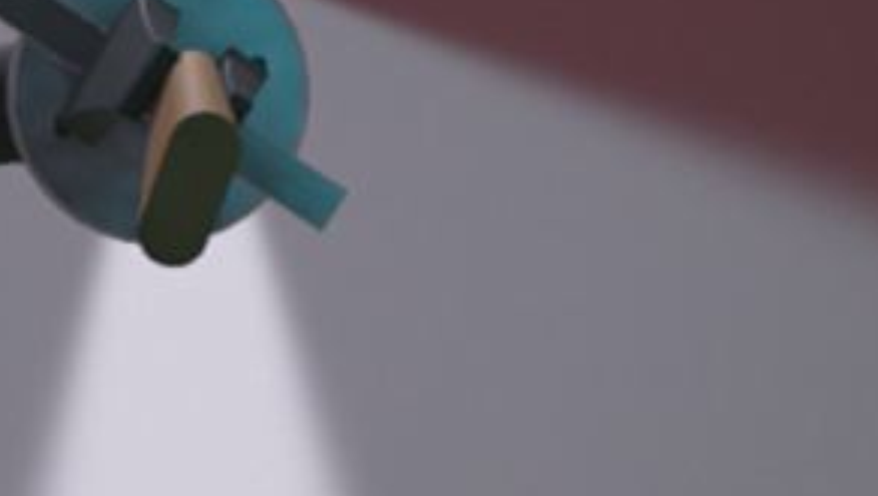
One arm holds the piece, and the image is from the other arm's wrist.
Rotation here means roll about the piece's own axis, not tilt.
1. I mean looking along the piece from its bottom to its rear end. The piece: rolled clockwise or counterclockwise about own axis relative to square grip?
counterclockwise
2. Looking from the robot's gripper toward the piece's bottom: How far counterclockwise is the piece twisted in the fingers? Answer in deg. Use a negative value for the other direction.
-14
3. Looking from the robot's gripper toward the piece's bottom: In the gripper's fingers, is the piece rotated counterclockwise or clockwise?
clockwise
